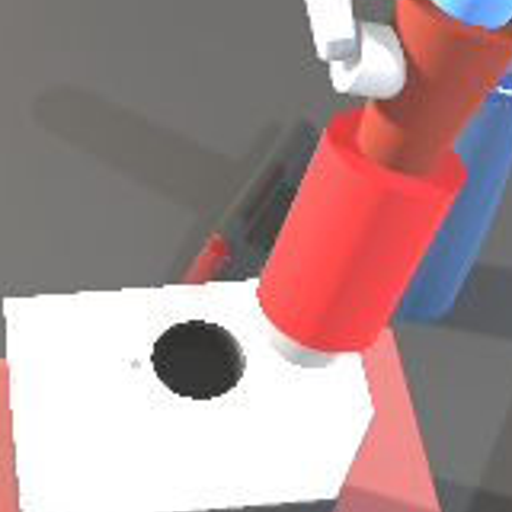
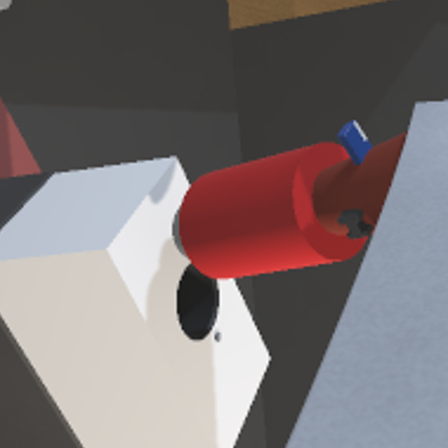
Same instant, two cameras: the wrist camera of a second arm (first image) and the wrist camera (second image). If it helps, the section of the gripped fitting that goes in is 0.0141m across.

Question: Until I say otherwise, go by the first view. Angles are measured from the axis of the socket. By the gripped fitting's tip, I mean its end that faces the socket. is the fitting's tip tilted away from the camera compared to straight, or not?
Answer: no
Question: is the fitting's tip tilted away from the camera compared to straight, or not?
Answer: no
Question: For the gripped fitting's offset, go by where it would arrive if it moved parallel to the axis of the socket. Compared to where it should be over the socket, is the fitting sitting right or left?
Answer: right
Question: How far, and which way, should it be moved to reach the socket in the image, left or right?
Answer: 17.4 mm left
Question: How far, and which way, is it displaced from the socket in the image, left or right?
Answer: 17.4 mm right
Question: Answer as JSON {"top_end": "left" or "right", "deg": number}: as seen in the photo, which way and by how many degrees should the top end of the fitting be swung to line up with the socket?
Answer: {"top_end": "left", "deg": 8}
